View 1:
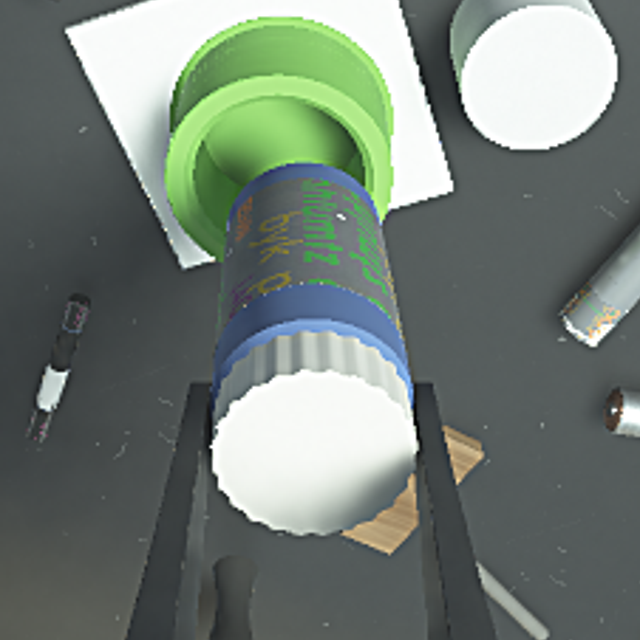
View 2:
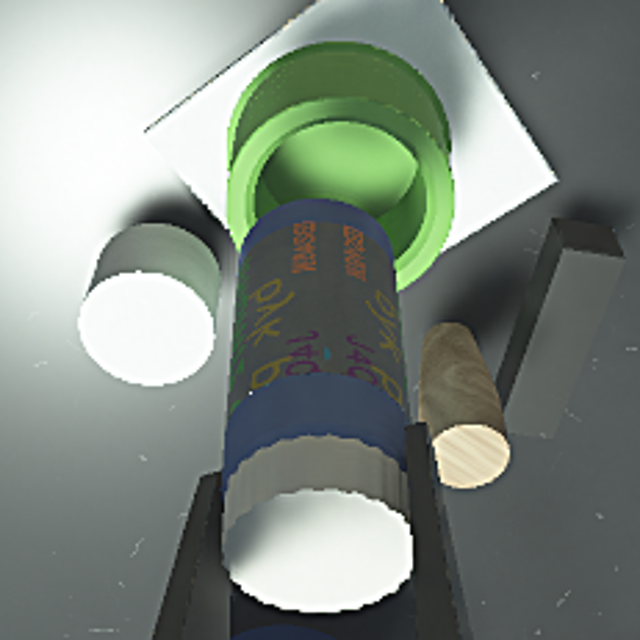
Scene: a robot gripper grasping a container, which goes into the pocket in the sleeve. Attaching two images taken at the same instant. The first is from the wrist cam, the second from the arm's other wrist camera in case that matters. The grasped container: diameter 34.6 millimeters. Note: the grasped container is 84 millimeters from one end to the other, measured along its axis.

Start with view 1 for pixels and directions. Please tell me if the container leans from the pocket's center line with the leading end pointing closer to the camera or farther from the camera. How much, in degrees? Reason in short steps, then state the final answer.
If it were straight, the container would be seen about 31° from end-on
It's seen about 25° from end-on
Its rear end leans 31 - 25 = 6° closer to the camera, so its leading end points farther from the camera
Answer: 6 degrees farther
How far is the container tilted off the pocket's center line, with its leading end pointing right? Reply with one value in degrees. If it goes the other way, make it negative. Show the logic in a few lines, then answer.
Leading end at (303, 231)
50 mm back along its center line: (309, 346)
If it were straight, that would be at (302, 369)
The difference has a component of 6.2 px right
At about 5.34 px/mm, that's 6.2 / 5.34 = 1.2 mm
Its rear end leans asin(1.2 / 50) = 1° that way, so its leading end points left
Answer: -1
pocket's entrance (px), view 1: (279, 183)
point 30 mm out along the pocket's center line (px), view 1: (275, 250)
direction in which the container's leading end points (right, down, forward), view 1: [-0.03, -0.52, 0.85]
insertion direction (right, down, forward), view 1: [0.00, -0.61, 0.79]
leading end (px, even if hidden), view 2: (316, 259)
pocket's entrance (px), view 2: (340, 208)
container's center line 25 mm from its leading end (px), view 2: (317, 330)
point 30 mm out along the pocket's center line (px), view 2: (343, 271)
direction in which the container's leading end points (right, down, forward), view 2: [-0.01, -0.69, 0.72]
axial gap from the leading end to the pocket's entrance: 21.8 mm
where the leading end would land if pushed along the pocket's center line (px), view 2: (316, 215)
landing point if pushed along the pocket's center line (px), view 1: (304, 183)
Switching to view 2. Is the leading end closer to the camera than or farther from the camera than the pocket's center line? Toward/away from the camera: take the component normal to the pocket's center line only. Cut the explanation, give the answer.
farther
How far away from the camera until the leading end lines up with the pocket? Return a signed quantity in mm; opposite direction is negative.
-1.6
